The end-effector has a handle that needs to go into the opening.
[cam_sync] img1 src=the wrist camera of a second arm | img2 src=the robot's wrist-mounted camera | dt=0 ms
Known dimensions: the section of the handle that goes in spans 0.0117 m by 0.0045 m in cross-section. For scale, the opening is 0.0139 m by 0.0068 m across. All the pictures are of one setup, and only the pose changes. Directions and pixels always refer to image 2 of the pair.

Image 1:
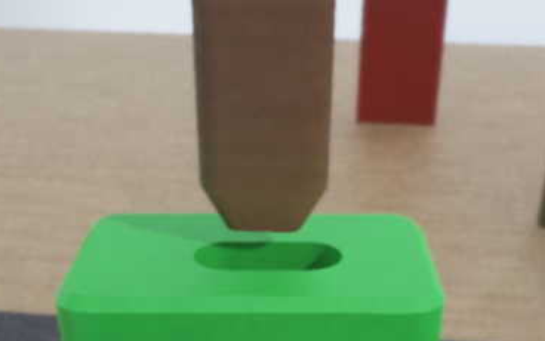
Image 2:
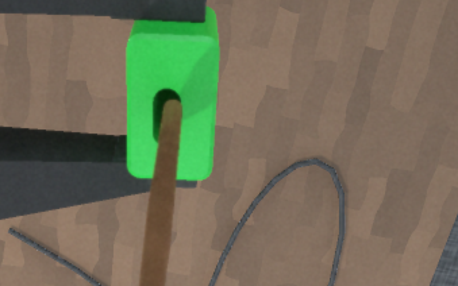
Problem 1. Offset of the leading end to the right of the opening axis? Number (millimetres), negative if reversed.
1.5

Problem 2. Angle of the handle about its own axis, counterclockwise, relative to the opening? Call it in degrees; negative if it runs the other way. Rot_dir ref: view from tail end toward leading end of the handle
-3

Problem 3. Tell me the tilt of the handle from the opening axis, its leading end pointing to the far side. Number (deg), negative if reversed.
-1
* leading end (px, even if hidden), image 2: (172, 119)
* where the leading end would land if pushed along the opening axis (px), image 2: (172, 116)

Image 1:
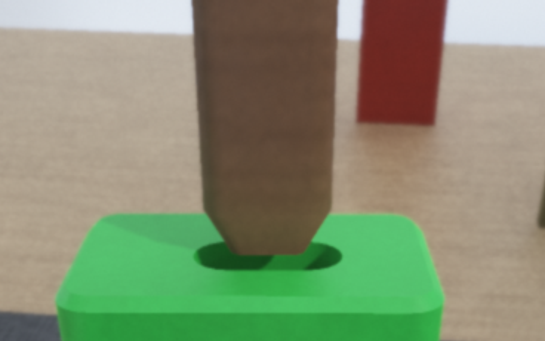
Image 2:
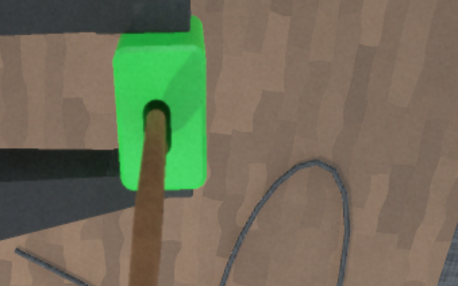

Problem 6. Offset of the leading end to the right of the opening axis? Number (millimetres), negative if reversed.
0.0

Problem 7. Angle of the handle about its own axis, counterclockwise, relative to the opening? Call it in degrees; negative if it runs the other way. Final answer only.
0

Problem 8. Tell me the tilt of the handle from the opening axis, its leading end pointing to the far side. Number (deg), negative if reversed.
0
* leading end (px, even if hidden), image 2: (157, 129)
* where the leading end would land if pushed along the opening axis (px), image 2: (157, 129)

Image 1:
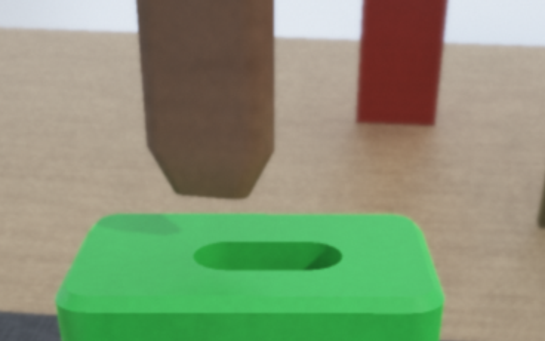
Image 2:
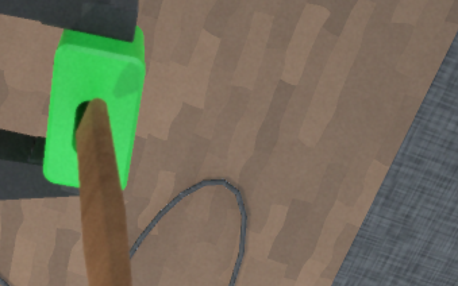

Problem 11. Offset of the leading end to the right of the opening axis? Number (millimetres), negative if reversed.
0.4

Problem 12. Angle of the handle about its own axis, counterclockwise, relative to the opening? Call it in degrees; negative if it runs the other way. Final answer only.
-16

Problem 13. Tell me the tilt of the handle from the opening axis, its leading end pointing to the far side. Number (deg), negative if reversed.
0
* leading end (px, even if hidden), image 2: (90, 116)
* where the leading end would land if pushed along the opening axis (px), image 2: (91, 109)

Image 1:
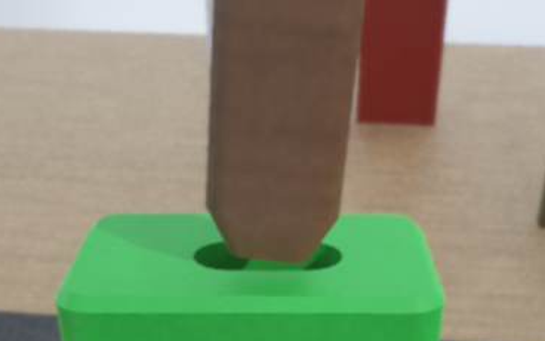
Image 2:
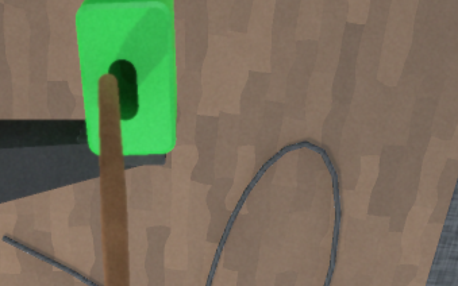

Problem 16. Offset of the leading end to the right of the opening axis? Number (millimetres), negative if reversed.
-3.7

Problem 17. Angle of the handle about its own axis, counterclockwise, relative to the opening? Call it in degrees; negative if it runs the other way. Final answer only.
-5

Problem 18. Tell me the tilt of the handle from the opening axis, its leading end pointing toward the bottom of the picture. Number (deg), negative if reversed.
-5
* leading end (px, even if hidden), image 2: (107, 93)
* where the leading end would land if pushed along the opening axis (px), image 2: (108, 91)
